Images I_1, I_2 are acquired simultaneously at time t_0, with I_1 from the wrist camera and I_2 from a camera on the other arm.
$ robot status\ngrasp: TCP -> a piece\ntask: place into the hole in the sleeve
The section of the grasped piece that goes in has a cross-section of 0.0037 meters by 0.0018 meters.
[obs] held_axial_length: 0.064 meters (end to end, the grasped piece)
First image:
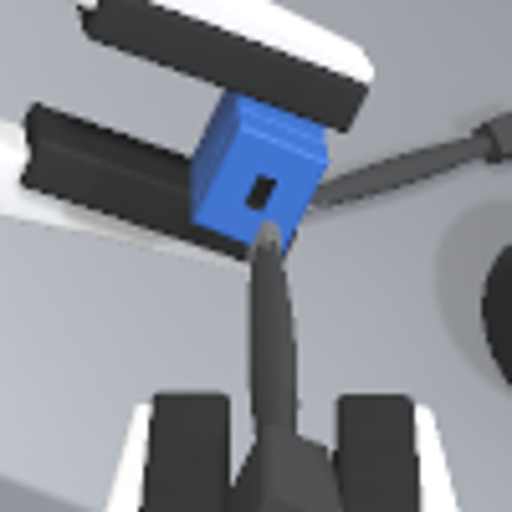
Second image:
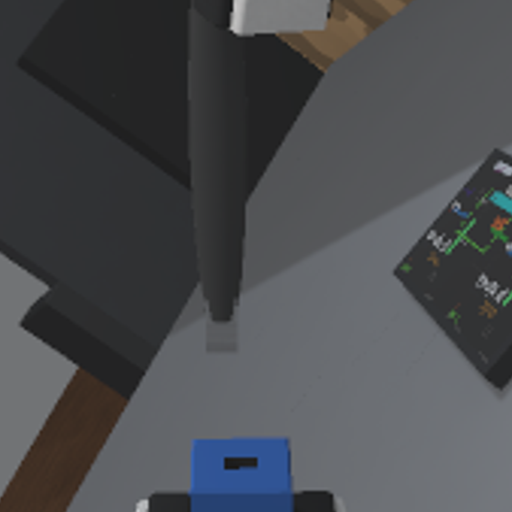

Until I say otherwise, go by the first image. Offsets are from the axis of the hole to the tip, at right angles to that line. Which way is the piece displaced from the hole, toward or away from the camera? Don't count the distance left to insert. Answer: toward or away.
toward

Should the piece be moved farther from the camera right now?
Yes
